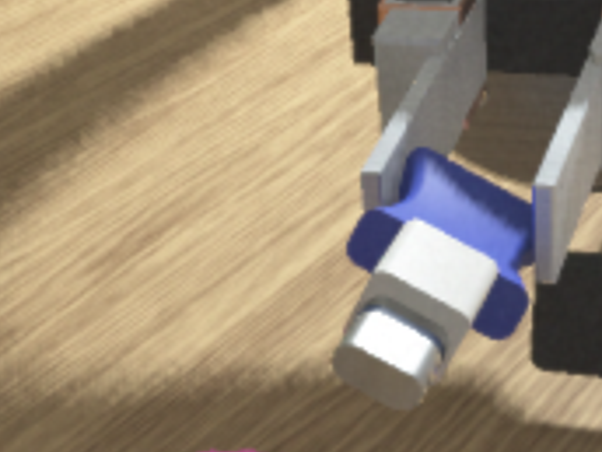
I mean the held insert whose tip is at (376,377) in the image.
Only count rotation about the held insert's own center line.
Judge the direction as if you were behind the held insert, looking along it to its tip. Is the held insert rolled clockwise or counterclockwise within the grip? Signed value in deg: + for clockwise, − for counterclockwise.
-26

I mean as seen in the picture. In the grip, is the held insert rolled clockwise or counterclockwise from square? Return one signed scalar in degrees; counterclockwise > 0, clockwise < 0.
-26

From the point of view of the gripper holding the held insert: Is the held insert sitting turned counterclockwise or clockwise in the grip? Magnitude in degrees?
counterclockwise, 26 degrees

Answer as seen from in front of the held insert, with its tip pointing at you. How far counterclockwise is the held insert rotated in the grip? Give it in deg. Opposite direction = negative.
-26

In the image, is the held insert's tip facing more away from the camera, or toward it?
toward
